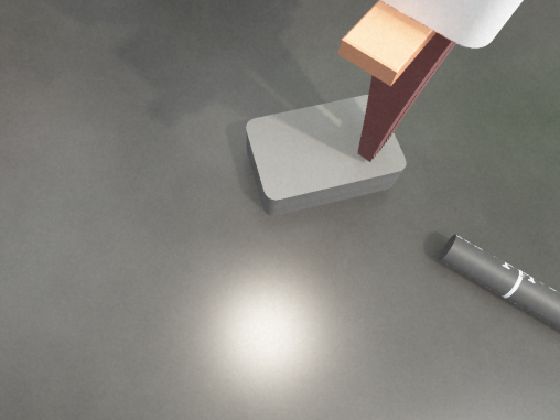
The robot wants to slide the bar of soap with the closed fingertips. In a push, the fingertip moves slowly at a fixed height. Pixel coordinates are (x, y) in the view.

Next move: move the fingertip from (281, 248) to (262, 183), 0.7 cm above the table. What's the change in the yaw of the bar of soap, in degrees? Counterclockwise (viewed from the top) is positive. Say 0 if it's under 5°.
-27
